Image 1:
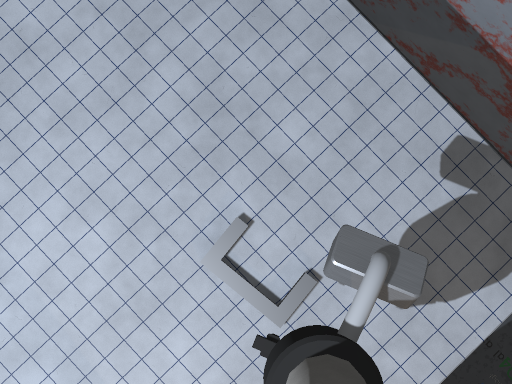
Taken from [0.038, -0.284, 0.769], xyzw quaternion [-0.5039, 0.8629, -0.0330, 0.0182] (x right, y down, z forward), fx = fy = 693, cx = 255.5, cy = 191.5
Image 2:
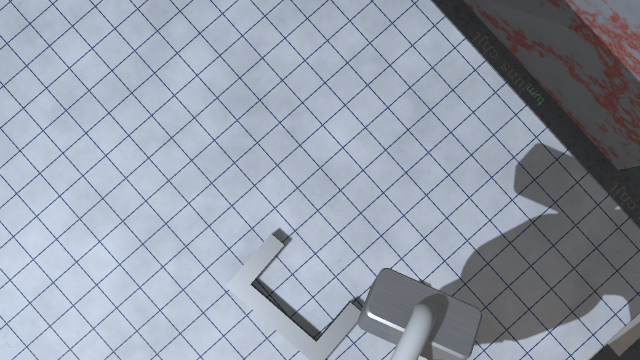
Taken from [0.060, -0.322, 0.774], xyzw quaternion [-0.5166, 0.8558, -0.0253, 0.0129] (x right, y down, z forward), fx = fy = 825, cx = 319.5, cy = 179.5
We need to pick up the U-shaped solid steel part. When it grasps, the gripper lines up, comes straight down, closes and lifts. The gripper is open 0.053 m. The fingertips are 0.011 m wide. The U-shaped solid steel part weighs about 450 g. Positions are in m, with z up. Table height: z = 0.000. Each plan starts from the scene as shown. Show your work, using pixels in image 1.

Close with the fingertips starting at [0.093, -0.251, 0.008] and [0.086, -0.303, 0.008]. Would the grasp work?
Open fingertips: [203, 215] and [248, 197]
Their height above the table: 0.008 m
Way in: clear.
Between the pads: nothing. They close 0.010 m to the side of it.
Answer: No

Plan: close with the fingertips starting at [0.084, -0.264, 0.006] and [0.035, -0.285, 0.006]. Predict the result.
Open fingertips: [218, 217] and [256, 246]
Their height above the table: 0.006 m
Way in: clear.
The fingers overlap it by 0.011 m from their tips.
Width at the pads: 0.015 m
Once gripped, the pads press on it head-on.
Weight: about 450 g
Center of mass: [253, 278], 0.056 m horizontally from the middle of where it's gripped
The pads can hold that.
Answer: It's held firmly, and lifts cleanly.

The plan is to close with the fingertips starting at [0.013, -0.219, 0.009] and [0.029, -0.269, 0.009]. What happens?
Open fingertips: [214, 294] and [246, 258]
Their height above the table: 0.009 m
Way in: clear.
The fingers overlap it by 0.009 m from their tips.
Width at the pads: 0.015 m
Once gripped, the pads press on it head-on.
Weight: about 450 g
Center of mass: [253, 278], 0.025 m horizontally from the middle of where it's gripped
The pads can hold that.
Answer: It's held firmly, and lifts cleanly.
